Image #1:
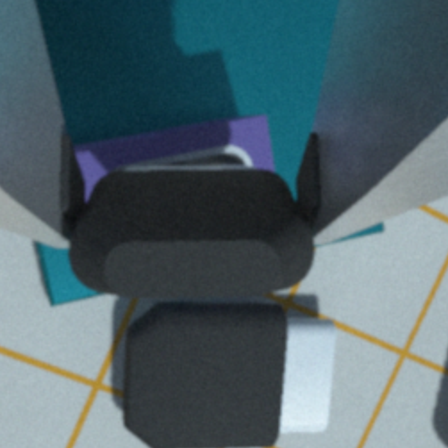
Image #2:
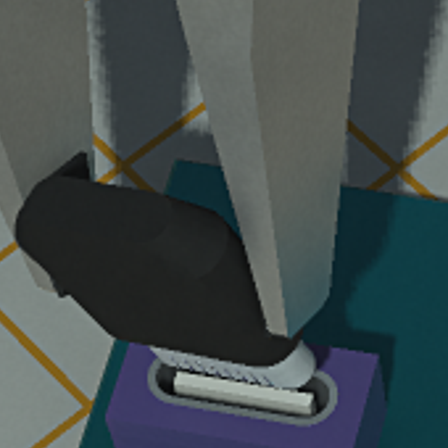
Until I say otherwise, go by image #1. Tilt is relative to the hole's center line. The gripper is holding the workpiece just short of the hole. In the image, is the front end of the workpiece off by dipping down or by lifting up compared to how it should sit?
up
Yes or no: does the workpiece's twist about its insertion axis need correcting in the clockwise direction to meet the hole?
No
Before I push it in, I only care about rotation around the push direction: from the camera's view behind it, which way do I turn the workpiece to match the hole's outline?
Counterclockwise
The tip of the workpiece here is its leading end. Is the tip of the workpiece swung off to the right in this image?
Yes.
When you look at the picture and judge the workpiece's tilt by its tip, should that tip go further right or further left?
The tip should go further left.
